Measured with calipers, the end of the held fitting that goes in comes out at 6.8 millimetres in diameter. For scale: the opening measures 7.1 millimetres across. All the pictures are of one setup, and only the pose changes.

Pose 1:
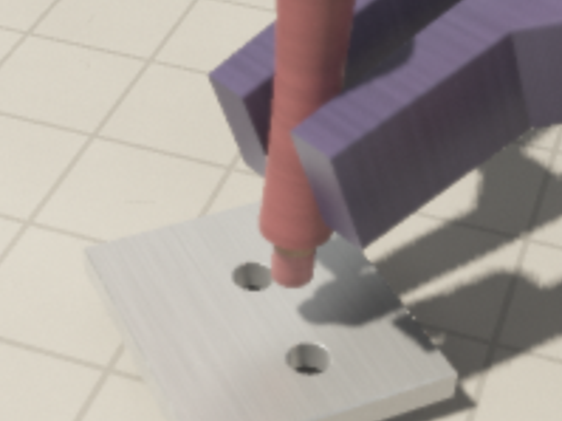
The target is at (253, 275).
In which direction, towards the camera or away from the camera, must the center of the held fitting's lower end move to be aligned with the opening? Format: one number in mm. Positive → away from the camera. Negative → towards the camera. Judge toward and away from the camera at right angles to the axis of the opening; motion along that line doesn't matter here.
+10.2
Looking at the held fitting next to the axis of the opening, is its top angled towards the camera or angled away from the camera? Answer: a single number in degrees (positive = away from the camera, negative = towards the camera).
0

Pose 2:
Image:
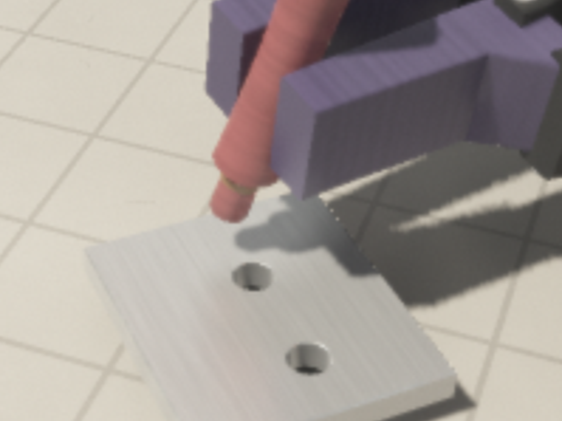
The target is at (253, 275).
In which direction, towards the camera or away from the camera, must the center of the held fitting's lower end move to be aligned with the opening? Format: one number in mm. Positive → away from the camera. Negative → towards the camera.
-7.3
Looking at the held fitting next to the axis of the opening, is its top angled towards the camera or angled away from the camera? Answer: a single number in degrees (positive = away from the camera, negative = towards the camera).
+1

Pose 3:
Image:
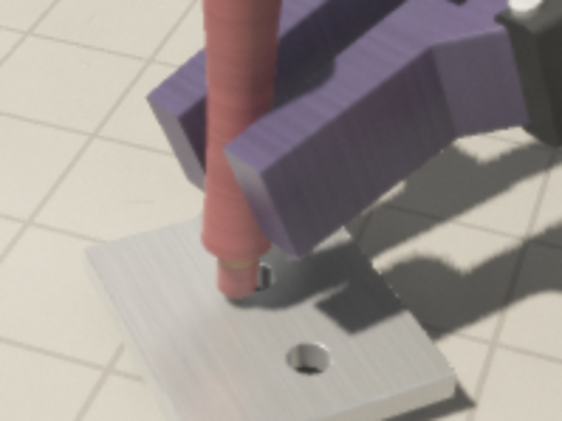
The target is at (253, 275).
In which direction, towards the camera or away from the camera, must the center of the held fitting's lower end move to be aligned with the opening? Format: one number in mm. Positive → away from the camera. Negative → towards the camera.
+5.6
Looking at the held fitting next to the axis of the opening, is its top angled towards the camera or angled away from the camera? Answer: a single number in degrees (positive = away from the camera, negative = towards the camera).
0

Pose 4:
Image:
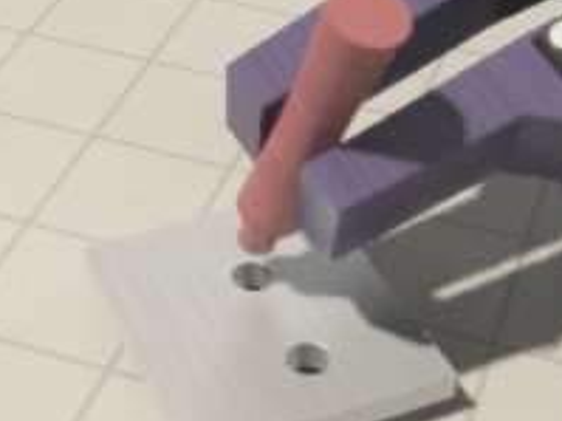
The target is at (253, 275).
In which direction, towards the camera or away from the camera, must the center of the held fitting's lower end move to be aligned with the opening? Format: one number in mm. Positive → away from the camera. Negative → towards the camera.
-0.1
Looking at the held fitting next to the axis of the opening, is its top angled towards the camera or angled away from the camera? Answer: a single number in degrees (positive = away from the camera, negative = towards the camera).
-17

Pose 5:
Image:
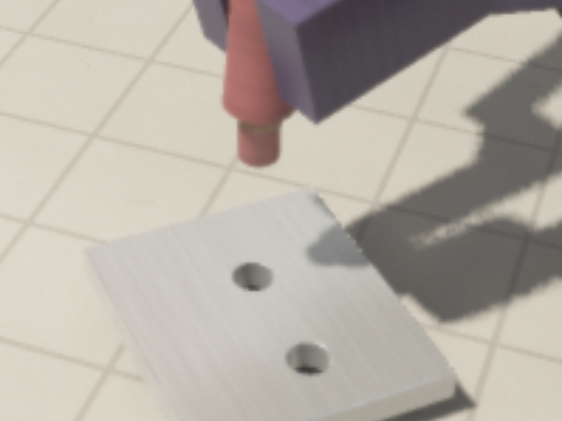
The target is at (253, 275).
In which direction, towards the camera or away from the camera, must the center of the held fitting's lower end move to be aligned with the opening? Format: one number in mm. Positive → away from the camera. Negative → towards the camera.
0.0
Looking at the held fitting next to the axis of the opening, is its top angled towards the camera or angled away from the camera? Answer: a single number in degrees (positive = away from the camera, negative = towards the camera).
0

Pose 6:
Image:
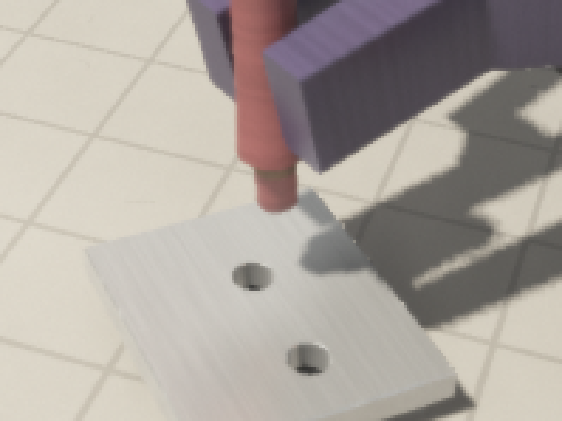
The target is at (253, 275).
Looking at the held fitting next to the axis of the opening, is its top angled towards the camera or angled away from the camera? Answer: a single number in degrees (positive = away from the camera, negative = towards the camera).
+4

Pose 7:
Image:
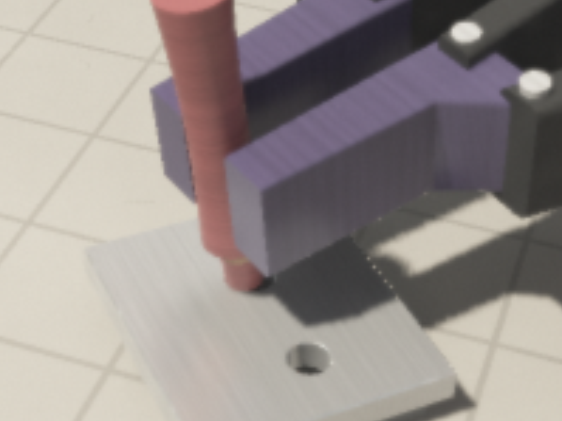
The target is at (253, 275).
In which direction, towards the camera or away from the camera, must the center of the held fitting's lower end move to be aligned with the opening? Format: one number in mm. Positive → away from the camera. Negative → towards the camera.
+1.2
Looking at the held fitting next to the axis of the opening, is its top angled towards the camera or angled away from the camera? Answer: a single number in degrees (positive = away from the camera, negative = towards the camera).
-3
